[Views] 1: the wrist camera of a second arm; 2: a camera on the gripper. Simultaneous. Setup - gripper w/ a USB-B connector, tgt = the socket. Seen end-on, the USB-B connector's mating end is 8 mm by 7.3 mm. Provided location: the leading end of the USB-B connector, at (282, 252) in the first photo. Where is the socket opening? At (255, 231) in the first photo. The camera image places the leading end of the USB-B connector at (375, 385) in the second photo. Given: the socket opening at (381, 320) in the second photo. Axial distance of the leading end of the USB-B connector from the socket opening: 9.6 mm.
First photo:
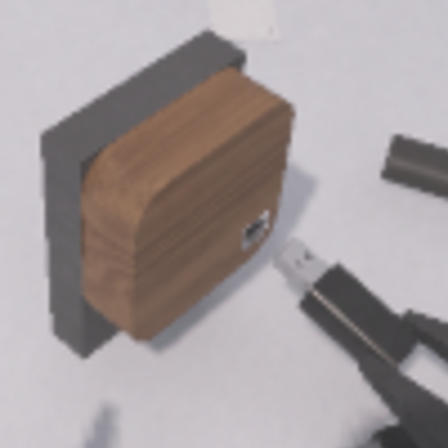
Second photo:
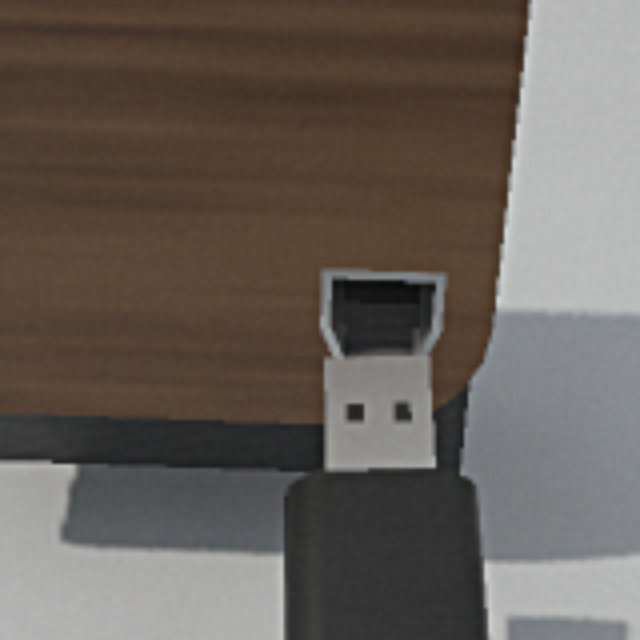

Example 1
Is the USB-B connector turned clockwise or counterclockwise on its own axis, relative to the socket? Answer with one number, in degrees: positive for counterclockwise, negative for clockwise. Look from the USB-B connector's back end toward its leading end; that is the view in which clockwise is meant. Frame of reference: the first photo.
+2
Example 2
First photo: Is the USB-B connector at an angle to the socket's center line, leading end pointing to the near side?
Yes
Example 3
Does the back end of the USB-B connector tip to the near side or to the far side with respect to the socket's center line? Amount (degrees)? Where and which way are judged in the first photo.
13° to the far side
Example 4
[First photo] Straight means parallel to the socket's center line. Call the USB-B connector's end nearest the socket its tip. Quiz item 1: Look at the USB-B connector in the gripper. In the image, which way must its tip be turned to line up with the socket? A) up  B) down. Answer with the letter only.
B
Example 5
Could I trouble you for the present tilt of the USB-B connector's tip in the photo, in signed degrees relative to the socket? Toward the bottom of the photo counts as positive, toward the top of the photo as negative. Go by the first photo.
-6°
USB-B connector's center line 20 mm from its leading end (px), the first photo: (340, 304)
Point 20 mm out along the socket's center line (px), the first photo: (314, 274)
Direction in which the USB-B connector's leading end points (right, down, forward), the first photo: [-0.71, -0.66, 0.24]
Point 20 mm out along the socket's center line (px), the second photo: (381, 472)
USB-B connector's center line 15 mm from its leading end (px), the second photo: (381, 543)
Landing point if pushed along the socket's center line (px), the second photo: (376, 316)
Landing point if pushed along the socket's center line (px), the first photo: (254, 231)
